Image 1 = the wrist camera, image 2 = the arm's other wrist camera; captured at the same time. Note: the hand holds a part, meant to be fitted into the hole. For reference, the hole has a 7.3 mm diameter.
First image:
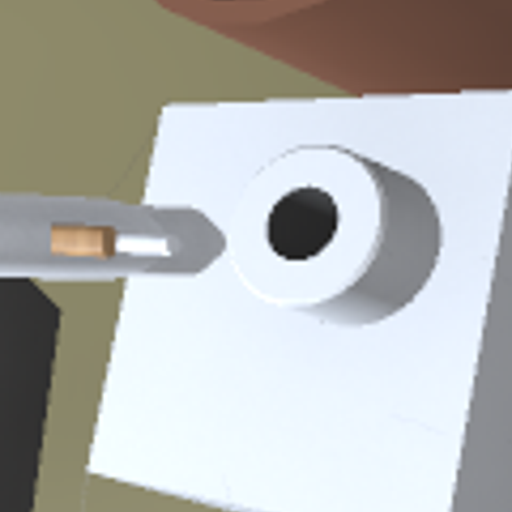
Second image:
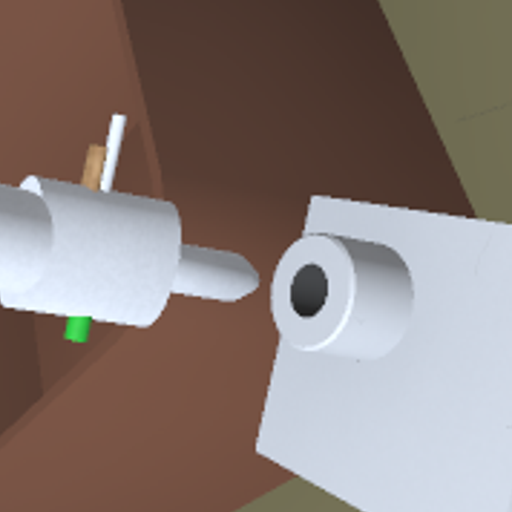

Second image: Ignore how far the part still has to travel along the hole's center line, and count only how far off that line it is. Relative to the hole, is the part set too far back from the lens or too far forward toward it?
Too far forward toward the lens, 5.1 mm.

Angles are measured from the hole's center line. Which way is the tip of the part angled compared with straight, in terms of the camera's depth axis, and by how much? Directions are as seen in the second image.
Away from the camera, 13°
